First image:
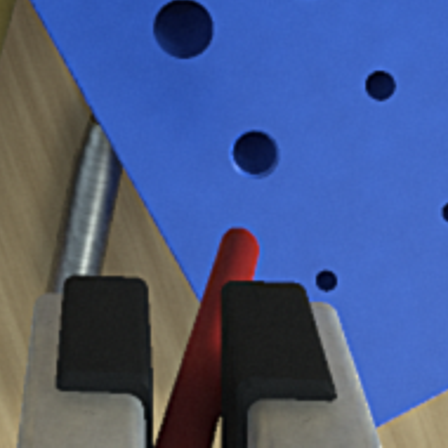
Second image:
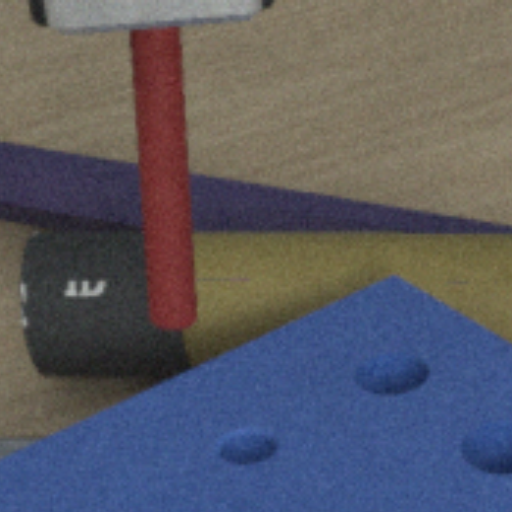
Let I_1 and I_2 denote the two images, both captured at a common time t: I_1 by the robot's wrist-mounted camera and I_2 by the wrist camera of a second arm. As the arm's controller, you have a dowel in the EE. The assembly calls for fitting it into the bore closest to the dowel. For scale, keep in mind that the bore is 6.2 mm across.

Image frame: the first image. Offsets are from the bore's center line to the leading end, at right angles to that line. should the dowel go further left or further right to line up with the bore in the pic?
further right
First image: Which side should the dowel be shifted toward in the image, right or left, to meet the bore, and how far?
Right, 5 mm
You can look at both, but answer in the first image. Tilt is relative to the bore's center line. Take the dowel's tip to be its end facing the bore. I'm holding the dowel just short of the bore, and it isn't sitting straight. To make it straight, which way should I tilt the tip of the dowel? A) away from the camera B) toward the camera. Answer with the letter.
B
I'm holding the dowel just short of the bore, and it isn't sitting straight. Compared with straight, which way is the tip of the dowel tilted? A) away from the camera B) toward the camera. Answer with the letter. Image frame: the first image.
A
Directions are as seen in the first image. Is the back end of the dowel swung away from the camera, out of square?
No
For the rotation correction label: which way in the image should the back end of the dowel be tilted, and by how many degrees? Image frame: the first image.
Right, 11.0°
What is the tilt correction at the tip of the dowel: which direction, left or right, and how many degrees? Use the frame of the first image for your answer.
Left, 11.0°
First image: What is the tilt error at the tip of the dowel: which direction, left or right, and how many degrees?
Right, 11.0°
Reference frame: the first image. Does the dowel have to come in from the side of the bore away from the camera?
Yes
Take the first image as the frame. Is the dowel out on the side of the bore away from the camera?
Yes
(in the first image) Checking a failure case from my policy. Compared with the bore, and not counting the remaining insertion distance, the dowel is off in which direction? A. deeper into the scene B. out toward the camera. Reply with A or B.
A
